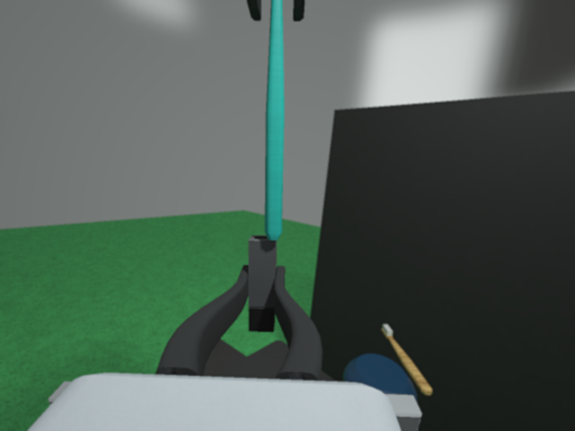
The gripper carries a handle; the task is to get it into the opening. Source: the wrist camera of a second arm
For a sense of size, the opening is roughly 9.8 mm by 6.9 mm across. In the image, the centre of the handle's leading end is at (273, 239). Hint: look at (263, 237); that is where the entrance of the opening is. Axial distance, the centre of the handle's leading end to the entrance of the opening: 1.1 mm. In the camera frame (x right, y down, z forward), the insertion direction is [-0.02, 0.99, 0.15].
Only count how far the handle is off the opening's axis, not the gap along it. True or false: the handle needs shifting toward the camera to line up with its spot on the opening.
False
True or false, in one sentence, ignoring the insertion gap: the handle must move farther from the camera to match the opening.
True, it must move farther from the camera.
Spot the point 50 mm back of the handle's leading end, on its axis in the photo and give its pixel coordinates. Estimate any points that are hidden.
(274, 134)
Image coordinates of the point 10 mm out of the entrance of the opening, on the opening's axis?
(263, 218)
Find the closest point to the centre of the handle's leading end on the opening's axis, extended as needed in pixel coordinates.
(263, 235)
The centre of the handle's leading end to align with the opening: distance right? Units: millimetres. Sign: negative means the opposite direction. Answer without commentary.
-5.1
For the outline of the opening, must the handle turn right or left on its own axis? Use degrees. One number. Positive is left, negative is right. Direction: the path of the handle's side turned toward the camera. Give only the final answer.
+12
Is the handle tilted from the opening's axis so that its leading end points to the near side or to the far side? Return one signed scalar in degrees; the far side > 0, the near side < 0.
0
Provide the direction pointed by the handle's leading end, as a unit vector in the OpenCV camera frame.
[-0.02, 0.99, 0.15]
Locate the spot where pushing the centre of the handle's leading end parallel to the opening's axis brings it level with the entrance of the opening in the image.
(273, 241)
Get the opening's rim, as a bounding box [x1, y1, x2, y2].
[253, 236, 272, 239]
